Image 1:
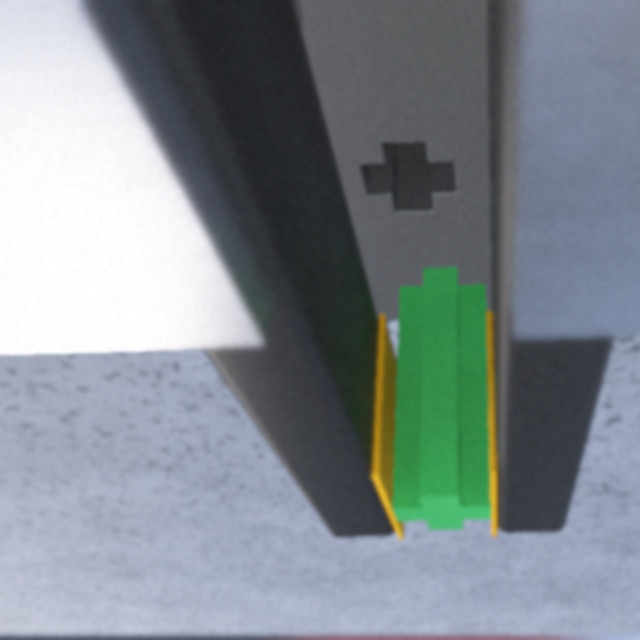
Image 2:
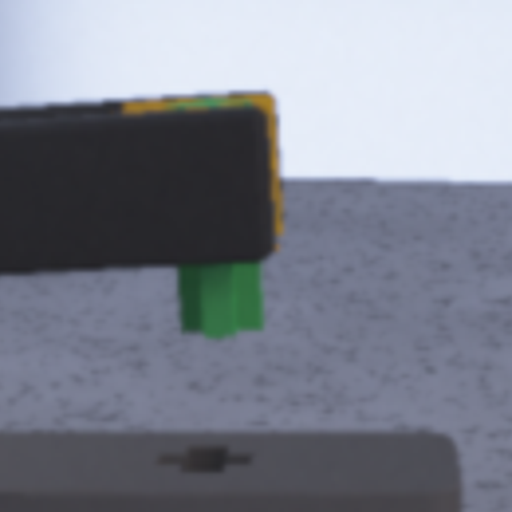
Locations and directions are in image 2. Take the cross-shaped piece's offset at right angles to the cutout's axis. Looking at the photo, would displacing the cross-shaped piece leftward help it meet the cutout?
Yes
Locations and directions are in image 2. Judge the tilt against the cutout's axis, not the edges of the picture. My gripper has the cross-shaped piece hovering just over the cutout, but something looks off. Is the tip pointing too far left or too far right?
Too far right.
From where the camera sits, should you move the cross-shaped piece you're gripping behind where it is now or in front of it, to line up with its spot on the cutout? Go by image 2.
In front
